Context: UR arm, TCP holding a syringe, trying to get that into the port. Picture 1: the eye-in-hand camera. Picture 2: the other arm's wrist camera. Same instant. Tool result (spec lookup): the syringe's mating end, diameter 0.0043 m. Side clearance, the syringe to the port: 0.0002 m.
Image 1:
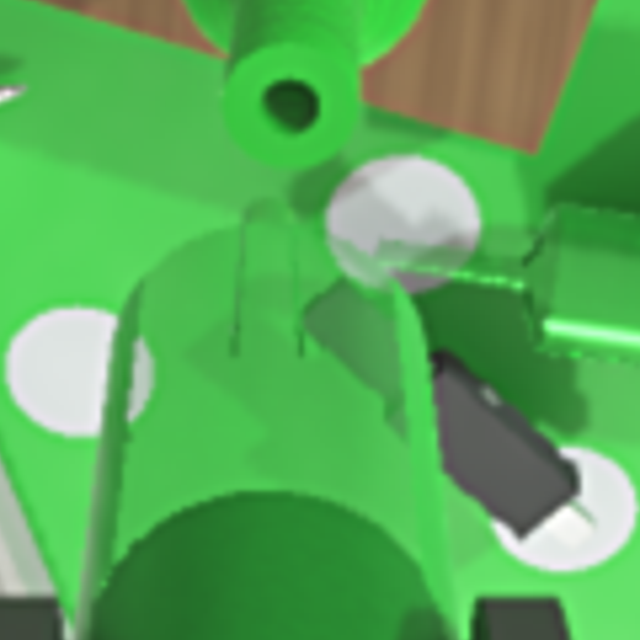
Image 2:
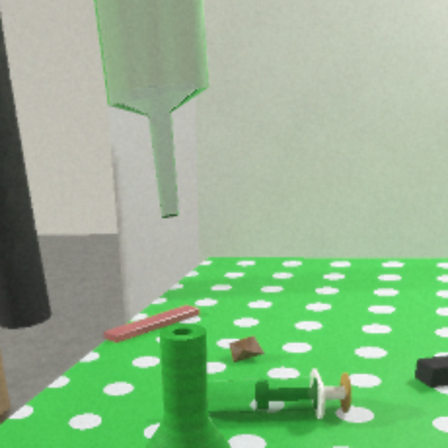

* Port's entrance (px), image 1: (290, 107)
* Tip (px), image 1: (268, 221)
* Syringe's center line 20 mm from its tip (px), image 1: (267, 357)
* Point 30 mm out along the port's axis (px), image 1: (273, 293)
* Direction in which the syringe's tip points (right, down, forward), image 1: [0.00, -0.40, 0.92]
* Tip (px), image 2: (170, 215)
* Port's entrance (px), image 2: (182, 331)
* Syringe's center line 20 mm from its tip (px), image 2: (158, 104)
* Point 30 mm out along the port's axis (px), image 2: (177, 187)
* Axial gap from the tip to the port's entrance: 25 mm
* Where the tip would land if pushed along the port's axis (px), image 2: (175, 335)
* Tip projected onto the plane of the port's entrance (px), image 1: (282, 73)
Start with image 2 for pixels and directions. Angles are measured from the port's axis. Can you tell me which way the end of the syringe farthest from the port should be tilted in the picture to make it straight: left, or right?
Right
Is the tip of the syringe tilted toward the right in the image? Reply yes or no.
yes
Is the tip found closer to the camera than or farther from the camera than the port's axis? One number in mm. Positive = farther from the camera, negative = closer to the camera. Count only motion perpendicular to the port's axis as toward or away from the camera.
-2
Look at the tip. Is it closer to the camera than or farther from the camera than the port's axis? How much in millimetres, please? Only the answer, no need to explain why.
2 mm closer
